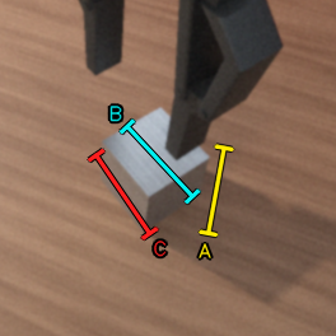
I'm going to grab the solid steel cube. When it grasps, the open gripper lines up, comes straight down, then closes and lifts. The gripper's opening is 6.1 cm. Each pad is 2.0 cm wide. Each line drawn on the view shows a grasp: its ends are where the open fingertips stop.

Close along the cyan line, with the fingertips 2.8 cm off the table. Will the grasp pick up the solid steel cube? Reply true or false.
true
